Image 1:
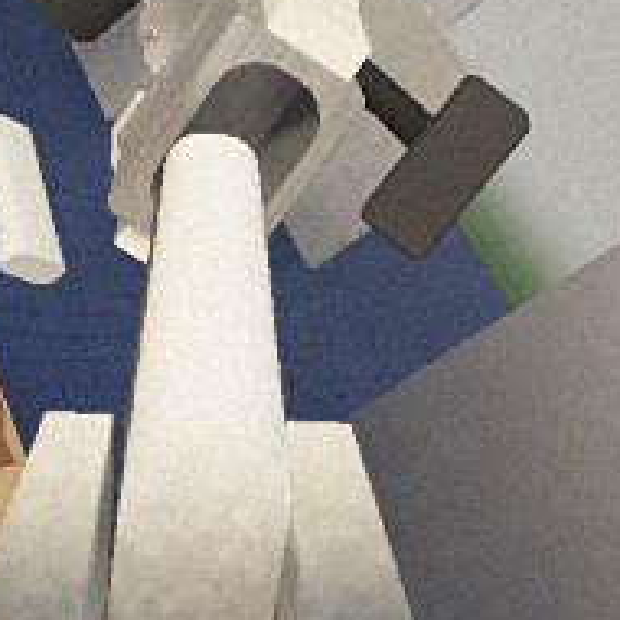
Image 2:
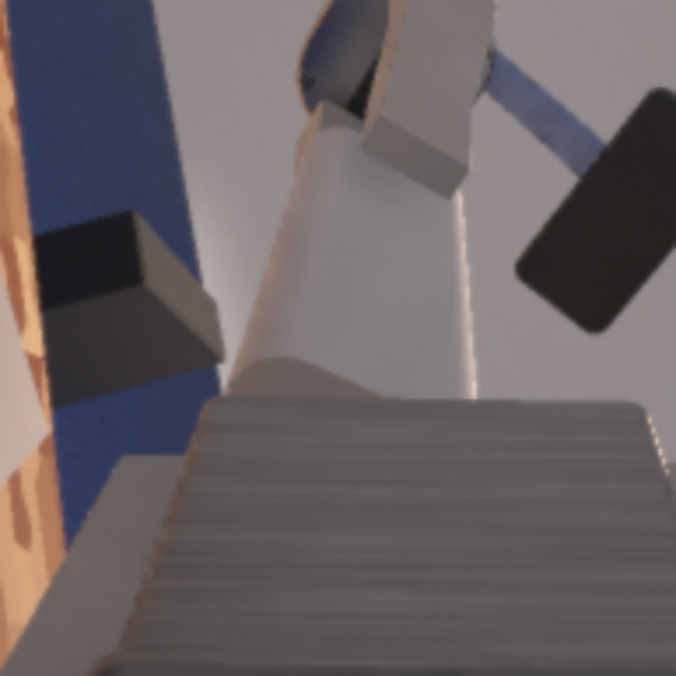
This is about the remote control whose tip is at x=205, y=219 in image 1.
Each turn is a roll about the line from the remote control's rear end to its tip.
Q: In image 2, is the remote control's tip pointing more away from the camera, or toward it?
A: Toward

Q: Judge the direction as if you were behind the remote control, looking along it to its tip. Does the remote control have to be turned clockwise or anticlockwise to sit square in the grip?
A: Anticlockwise

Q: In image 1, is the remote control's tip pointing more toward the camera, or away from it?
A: Away
